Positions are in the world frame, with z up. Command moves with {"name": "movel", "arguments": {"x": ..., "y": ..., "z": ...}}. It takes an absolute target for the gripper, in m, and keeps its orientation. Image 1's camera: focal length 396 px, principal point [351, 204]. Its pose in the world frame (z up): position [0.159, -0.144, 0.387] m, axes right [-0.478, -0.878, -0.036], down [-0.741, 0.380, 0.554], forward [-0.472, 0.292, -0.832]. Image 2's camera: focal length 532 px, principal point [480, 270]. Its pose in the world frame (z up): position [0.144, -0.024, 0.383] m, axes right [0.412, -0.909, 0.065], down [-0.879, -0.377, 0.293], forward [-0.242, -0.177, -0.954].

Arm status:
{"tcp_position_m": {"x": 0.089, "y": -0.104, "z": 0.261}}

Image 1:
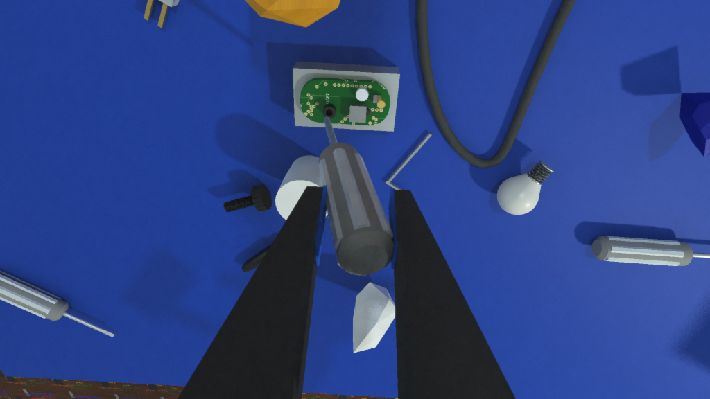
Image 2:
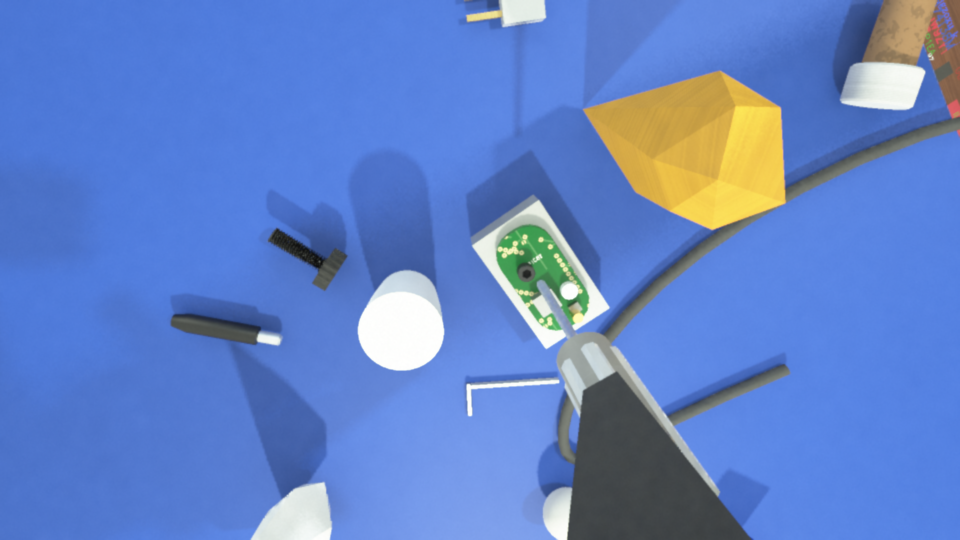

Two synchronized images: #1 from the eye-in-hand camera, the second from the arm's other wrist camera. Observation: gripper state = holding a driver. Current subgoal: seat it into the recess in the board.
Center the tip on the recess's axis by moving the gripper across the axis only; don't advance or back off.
{"name": "movel", "arguments": {"x": 0.086, "y": -0.102, "z": 0.261}}
